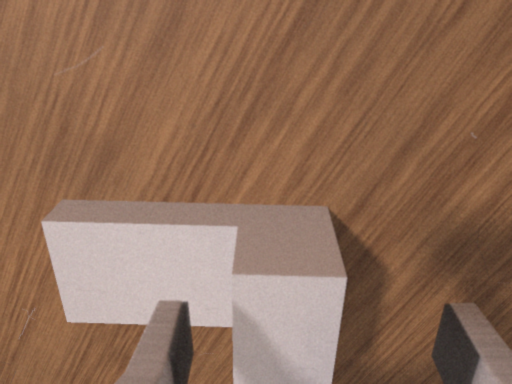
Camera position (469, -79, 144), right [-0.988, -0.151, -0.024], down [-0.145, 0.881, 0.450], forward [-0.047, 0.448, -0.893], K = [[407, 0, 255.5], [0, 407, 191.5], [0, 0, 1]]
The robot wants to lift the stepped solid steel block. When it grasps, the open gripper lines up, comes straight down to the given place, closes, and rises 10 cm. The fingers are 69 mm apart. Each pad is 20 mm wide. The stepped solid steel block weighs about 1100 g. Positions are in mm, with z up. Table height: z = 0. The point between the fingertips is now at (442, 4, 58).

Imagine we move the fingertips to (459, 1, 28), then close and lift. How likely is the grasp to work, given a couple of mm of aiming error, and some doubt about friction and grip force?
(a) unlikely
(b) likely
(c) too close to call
c

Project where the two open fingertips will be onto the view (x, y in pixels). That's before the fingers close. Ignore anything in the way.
(157, 248) and (359, 249)
